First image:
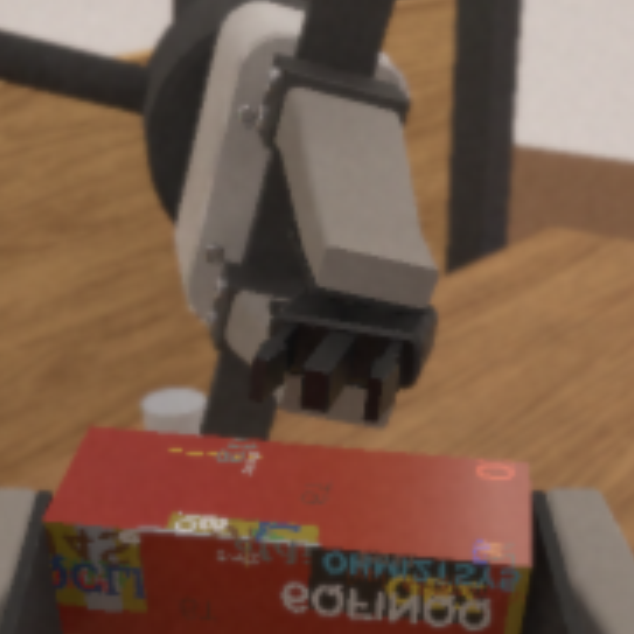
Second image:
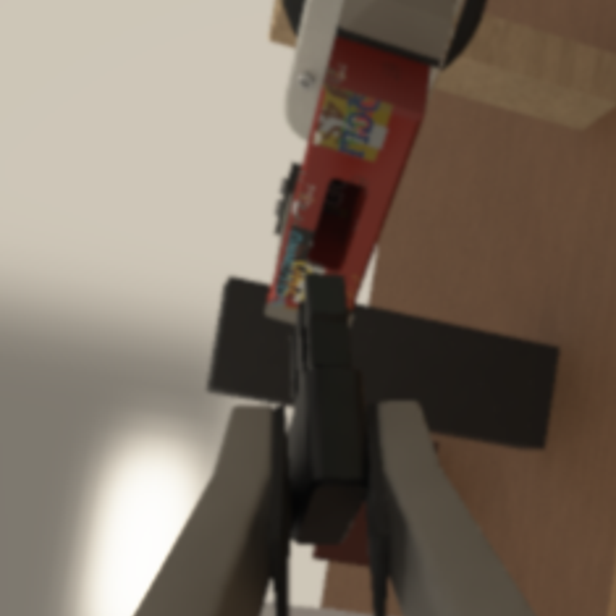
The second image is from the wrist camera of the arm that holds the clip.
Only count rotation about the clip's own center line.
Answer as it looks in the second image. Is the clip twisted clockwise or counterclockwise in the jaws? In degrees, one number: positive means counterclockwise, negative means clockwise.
-10.4
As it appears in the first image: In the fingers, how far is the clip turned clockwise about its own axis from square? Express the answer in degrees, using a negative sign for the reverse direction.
-10.4
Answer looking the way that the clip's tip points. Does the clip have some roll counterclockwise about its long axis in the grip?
no
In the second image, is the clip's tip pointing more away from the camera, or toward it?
away
